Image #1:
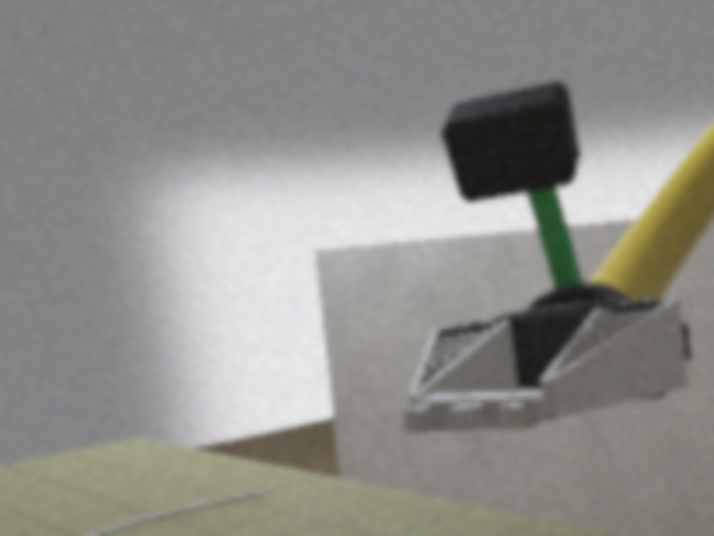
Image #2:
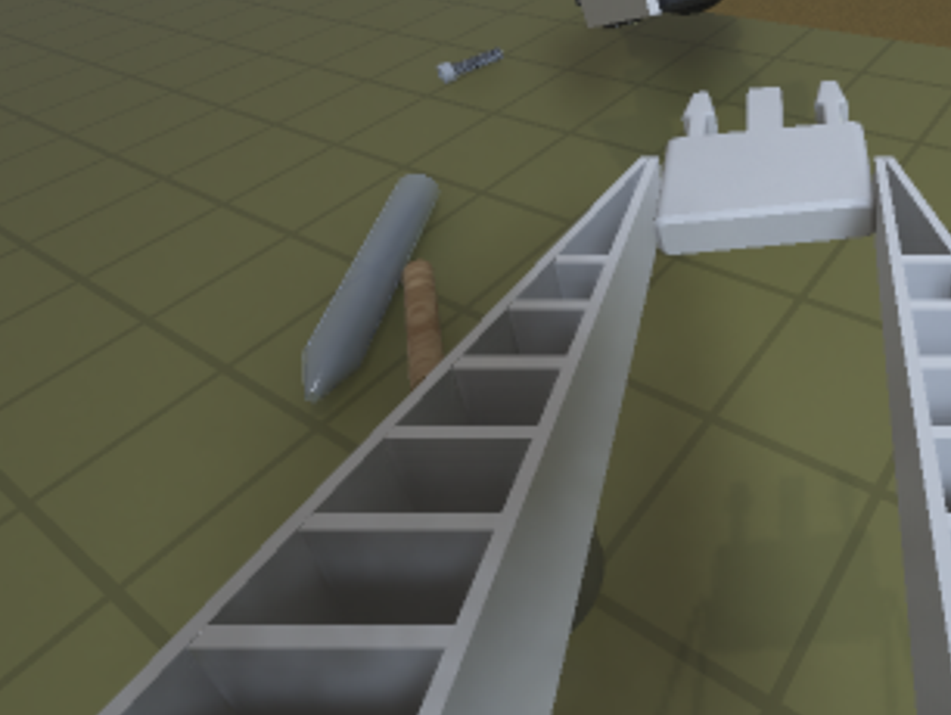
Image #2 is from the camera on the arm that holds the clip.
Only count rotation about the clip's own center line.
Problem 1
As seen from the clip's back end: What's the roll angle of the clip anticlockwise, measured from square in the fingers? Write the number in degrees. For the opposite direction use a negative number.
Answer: 4
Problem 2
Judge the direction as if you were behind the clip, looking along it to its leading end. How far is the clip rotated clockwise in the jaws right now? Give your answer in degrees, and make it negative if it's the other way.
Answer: -4
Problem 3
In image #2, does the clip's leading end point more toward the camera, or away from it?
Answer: away
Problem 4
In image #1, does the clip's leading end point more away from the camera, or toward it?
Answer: toward
